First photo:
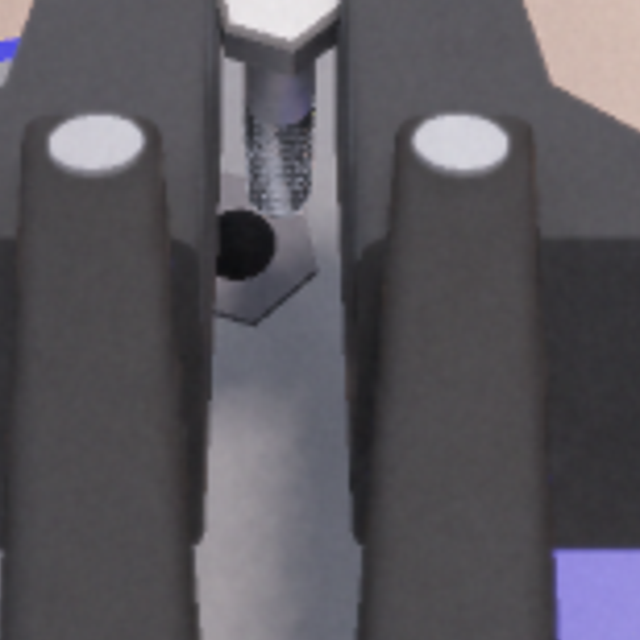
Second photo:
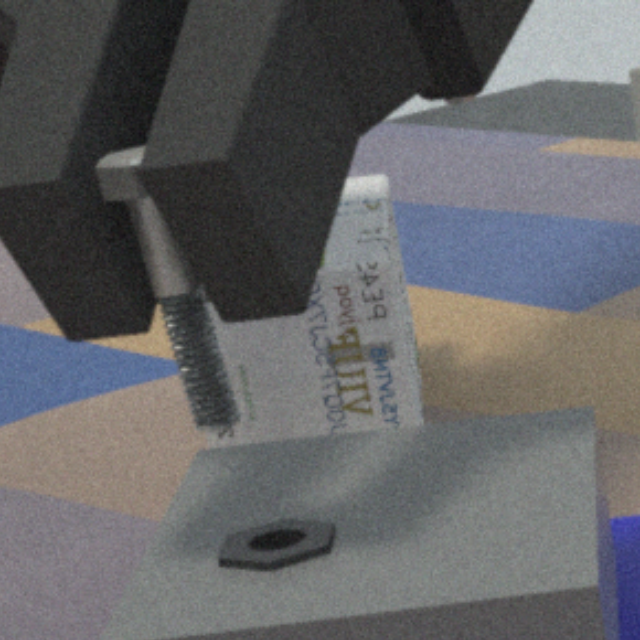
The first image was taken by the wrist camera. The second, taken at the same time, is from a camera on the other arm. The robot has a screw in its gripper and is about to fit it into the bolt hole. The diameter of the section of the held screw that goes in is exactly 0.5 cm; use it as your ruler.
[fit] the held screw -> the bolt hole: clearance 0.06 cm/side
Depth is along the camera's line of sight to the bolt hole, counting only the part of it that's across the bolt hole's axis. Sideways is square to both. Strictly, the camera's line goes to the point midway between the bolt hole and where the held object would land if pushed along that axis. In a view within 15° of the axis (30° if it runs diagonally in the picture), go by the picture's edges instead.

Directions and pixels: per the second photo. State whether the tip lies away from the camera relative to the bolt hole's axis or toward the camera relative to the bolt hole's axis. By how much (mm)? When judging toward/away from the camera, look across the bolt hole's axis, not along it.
Away, 3 mm
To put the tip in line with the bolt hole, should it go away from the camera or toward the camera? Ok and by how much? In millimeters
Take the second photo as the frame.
Toward, 3 mm
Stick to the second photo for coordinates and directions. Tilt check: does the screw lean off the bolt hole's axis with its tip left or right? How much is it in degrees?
Right, 4°
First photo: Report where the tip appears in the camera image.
(279, 190)
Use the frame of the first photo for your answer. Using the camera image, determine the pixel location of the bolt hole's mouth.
(237, 244)
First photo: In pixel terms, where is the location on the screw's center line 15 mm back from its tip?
(279, 93)
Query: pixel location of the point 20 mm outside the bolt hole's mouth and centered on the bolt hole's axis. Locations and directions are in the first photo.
(214, 128)
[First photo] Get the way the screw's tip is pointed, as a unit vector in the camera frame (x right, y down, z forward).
[0.00, 0.56, 0.83]
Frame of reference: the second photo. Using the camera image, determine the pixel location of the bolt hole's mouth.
(276, 539)
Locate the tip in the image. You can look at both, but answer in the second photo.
(218, 424)
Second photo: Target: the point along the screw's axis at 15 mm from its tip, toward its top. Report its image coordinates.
(178, 287)
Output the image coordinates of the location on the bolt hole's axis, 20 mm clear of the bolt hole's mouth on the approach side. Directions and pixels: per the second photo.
(237, 362)
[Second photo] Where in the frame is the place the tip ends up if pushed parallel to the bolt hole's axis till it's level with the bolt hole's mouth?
(244, 536)
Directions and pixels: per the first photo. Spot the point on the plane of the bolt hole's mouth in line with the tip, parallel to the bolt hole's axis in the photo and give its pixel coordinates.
(289, 261)
